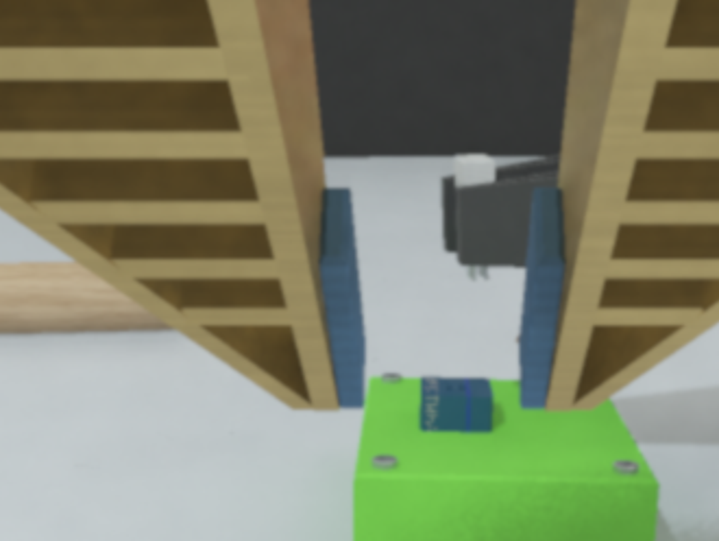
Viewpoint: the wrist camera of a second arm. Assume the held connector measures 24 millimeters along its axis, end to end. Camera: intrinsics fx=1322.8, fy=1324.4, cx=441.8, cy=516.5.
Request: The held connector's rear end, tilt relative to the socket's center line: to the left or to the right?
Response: left
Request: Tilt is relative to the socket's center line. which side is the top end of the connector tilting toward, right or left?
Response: left
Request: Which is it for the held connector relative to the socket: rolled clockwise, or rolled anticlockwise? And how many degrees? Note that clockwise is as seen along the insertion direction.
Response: Can't tell exactly from this view: somewhere between 3° clockwise and 31° anticlockwise. I'd look again from closer, or from another side.
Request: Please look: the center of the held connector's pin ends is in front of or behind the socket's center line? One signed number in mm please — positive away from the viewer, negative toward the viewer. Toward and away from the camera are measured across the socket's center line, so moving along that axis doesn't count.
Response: 2.9
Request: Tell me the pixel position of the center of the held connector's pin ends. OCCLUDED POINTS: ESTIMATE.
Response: [477, 277]
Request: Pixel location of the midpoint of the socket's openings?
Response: [456, 386]
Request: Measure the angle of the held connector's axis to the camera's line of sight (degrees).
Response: 77°
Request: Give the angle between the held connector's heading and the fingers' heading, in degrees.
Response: 90°
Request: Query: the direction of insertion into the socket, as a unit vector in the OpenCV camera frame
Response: [-0.03, 0.95, 0.32]
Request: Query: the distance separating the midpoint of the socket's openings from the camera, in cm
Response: 27.5 cm
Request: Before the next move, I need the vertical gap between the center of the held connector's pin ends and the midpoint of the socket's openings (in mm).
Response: 22.1 mm
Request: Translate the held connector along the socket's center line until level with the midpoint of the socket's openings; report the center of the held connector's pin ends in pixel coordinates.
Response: [473, 383]
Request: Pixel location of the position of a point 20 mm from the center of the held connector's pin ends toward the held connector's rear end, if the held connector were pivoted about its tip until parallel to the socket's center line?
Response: [480, 176]
